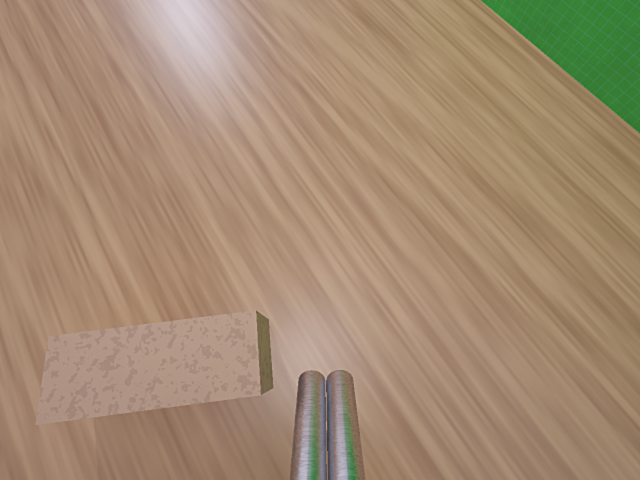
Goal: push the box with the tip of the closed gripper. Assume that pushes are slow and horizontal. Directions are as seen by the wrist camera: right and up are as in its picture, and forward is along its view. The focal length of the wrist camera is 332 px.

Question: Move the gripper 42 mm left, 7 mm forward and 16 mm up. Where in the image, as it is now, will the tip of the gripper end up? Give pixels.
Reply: (214, 332)

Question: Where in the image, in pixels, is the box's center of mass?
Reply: (169, 364)

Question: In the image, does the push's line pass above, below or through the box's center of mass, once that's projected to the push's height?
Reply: Above it

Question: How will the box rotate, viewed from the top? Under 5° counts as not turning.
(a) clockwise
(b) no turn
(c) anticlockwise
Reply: c

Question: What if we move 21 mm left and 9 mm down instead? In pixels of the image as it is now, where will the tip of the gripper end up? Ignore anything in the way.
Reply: (267, 407)

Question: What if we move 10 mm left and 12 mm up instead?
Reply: (299, 347)

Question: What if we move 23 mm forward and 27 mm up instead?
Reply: (324, 296)

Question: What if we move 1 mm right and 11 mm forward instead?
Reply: (328, 370)
